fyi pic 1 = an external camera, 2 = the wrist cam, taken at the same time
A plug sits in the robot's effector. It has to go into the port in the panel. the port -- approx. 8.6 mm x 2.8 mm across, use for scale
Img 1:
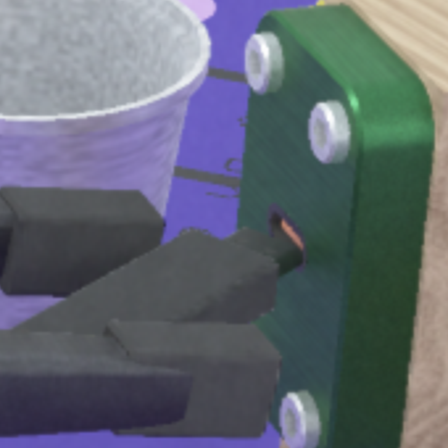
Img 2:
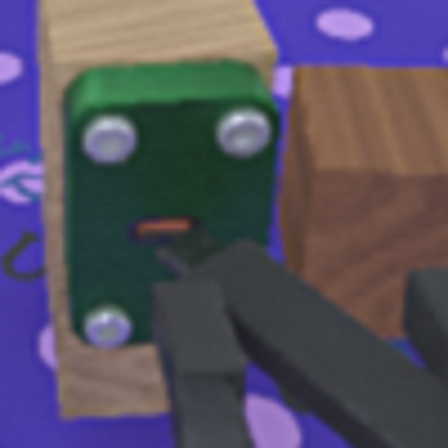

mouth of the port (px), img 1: (287, 237)
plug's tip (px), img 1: (272, 246)
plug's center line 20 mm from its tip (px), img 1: (159, 310)
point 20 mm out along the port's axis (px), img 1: (107, 256)
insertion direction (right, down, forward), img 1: [0.96, -0.11, 0.27]
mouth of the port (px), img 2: (165, 230)
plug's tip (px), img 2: (178, 241)
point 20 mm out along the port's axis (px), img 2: (192, 340)
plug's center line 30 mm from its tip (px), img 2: (358, 383)
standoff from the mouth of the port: 0.0023 m
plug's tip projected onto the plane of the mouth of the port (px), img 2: (175, 230)
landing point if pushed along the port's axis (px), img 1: (292, 244)

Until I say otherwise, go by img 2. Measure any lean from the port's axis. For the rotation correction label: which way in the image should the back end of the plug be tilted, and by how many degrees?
Left, 32°

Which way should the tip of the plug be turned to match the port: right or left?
Right

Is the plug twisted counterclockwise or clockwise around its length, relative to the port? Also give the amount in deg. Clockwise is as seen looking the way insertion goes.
0°

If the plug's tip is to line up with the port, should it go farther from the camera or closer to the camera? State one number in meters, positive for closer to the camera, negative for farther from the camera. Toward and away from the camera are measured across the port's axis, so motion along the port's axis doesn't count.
+0.0004

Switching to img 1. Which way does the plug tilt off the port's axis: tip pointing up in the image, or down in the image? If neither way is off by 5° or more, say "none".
up

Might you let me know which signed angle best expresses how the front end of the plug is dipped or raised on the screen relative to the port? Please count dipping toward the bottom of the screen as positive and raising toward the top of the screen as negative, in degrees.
-15°

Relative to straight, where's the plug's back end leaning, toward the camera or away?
It's leaning toward the camera.

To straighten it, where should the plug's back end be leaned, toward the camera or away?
It should be leaned away from the camera.
